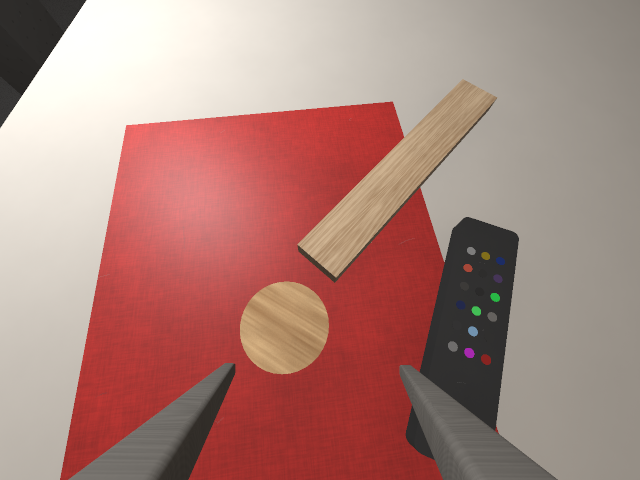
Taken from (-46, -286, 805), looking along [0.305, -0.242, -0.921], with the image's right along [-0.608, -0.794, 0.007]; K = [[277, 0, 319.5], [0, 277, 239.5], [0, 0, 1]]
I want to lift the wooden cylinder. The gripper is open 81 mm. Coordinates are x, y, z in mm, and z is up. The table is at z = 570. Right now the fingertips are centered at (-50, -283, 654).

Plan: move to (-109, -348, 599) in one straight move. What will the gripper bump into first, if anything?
Nothing

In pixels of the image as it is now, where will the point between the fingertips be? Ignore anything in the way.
(448, 376)
